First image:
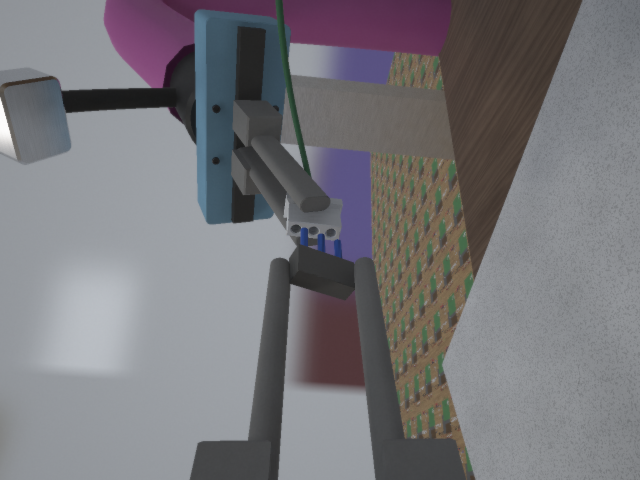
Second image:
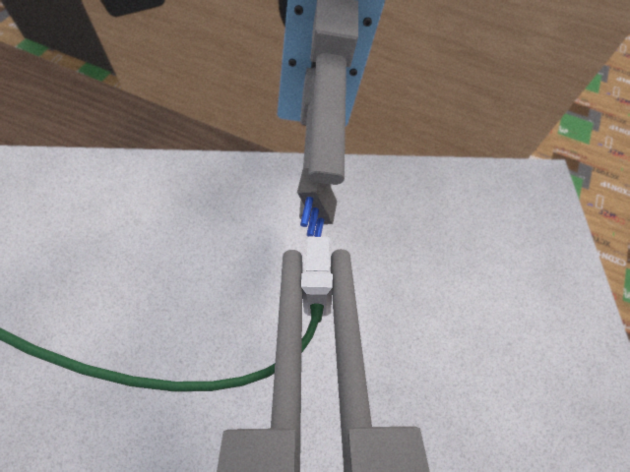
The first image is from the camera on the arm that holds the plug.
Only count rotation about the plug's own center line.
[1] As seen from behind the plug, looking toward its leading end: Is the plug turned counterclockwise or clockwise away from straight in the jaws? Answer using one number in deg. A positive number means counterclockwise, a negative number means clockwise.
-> -27
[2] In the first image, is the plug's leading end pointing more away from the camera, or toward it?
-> away
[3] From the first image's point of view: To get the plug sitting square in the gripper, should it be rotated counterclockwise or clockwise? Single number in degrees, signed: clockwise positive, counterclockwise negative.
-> -27
